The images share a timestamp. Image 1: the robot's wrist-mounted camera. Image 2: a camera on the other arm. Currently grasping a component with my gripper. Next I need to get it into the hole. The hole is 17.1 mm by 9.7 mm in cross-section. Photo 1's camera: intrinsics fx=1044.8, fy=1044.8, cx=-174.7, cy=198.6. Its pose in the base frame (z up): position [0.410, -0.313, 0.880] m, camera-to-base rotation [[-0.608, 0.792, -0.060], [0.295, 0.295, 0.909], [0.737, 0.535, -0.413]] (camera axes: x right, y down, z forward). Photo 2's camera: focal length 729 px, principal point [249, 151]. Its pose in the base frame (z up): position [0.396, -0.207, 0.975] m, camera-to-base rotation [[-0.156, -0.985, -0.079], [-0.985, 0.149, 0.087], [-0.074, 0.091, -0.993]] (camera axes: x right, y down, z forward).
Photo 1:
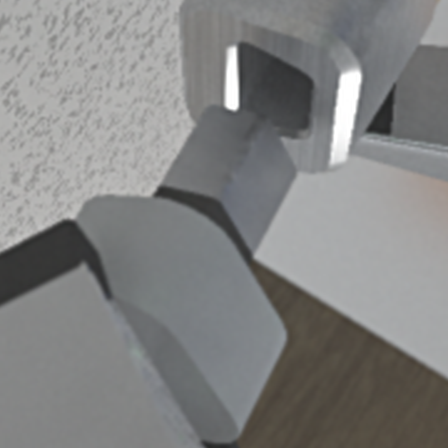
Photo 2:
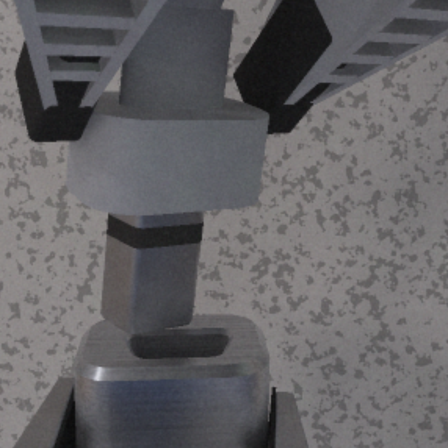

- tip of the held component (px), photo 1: [256, 143]
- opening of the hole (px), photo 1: [270, 96]
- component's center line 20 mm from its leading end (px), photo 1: [189, 262]
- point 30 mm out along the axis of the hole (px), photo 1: [147, 283]
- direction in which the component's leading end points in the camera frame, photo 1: [0.56, -0.74, 0.37]
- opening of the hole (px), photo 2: [179, 342]
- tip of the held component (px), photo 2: [151, 319]
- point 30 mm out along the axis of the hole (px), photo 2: [178, 164]
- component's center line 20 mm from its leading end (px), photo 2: [163, 202]
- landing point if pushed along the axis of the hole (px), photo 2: [151, 344]
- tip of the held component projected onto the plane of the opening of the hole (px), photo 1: [273, 117]
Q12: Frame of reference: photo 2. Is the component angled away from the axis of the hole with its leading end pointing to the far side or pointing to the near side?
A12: far side
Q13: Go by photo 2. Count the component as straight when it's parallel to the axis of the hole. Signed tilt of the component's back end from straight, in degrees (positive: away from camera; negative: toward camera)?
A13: -5°
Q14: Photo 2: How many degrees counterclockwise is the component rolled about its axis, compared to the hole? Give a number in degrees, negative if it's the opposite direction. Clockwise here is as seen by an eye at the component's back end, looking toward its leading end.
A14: 27
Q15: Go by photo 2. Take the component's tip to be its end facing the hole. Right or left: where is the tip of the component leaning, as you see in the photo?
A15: left
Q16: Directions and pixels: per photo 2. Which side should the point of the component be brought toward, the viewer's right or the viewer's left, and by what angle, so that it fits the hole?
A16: The viewer's right, 6°
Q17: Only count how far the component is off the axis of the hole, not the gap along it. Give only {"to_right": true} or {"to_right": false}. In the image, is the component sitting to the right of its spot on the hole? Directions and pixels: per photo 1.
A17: {"to_right": true}
